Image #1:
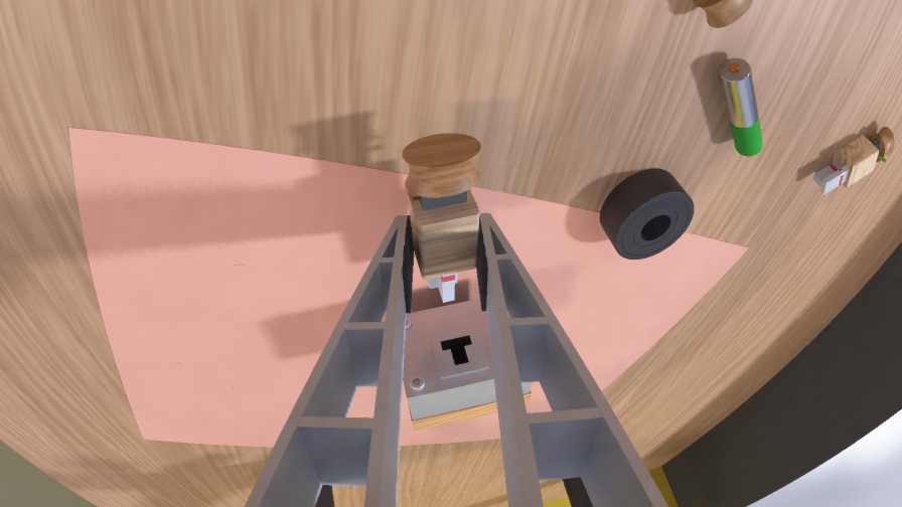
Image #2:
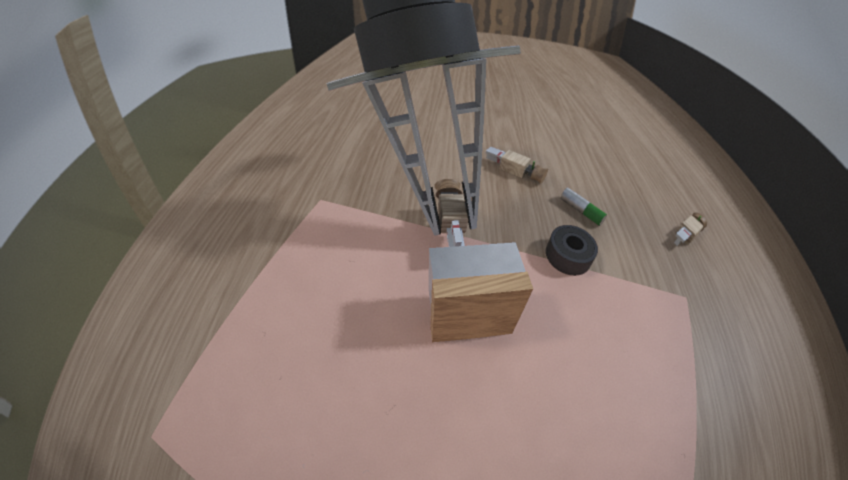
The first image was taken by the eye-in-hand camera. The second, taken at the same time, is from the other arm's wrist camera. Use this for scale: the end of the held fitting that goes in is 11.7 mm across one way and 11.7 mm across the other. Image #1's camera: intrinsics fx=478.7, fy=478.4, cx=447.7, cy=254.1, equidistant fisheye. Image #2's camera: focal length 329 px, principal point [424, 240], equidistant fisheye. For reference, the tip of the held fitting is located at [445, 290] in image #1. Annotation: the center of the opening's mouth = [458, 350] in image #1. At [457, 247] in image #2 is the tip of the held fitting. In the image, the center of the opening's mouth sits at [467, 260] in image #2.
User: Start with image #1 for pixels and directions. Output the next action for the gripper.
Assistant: Turn the held fitting 2.3° clockwise, as seen from its rear end. Move the held fitting 3.8 mm right and 14.1 mm towards the camera. Then push it straight in.
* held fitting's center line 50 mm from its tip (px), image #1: [442, 199]
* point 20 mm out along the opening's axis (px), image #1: [457, 325]
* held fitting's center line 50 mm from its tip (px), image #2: [450, 201]
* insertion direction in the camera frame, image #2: [0.09, 0.73, -0.68]
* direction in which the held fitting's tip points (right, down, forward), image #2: [0.06, 0.75, -0.65]
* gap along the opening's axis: 24.6 mm
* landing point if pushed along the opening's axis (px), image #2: [463, 273]
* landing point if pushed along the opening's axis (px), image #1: [447, 323]
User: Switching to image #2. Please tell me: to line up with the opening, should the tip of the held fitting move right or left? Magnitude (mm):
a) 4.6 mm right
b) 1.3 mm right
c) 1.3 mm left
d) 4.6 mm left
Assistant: a
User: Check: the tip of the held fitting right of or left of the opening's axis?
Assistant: left
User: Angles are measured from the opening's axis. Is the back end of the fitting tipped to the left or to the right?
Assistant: right
